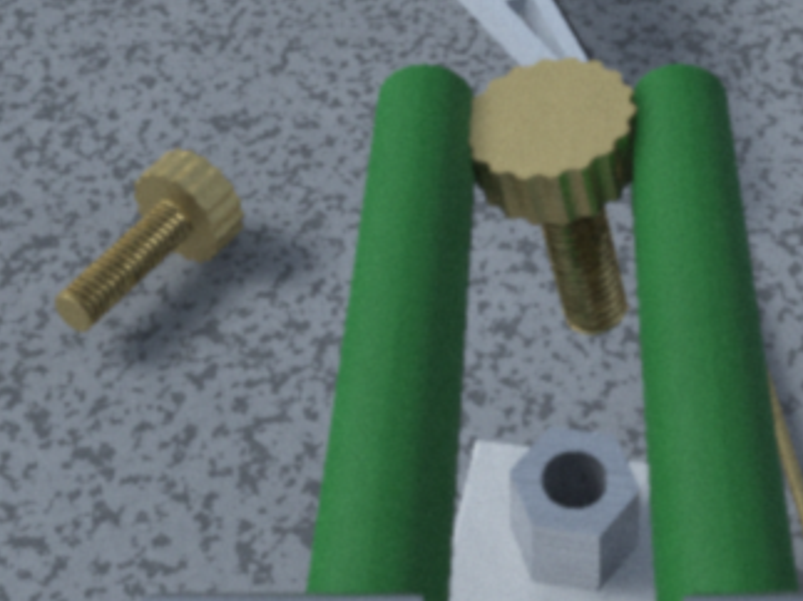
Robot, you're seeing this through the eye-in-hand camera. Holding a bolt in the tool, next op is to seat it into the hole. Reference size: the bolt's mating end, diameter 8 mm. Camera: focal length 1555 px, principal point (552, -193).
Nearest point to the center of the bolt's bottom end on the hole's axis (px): (576, 332)
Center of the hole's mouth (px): (574, 479)
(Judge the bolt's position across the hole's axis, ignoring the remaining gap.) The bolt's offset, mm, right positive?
2 mm
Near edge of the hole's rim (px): (573, 509)
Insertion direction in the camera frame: [0.00, 0.86, 0.50]
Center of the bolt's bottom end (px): (596, 310)
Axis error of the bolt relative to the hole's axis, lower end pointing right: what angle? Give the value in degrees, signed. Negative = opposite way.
10
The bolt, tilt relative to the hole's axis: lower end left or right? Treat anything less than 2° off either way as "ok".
Right
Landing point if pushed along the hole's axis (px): (593, 456)
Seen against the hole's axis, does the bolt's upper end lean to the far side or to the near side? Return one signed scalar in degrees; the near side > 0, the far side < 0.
1
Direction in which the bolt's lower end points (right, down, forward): [0.18, 0.84, 0.50]
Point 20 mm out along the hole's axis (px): (575, 372)
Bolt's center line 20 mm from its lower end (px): (566, 190)
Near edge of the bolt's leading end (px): (595, 336)
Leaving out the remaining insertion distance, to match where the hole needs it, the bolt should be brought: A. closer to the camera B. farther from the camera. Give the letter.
A
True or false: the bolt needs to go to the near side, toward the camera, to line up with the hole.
True
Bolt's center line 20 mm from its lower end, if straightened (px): (598, 186)
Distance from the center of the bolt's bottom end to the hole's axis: 4 mm
